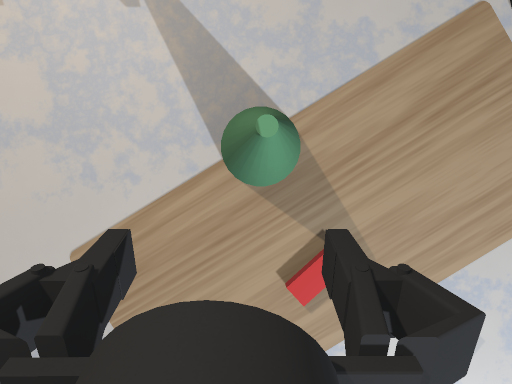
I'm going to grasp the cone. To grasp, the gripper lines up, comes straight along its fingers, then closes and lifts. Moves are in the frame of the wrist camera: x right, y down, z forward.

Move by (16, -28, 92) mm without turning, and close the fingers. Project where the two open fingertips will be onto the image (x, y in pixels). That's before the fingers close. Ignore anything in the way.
(200, 190) and (320, 191)

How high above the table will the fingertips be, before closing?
78 mm

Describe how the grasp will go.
The fingers miss it, and close on air.

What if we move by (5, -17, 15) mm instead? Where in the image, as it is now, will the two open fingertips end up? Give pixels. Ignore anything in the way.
(153, 213) and (327, 213)

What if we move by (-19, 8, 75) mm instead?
(145, 243) and (273, 243)

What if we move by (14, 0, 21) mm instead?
(175, 244) and (343, 244)

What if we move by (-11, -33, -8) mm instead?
(102, 178) and (302, 179)

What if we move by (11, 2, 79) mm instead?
(190, 234) and (316, 234)

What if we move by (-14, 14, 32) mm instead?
(129, 266) and (287, 266)

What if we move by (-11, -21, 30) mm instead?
(133, 202) and (292, 203)
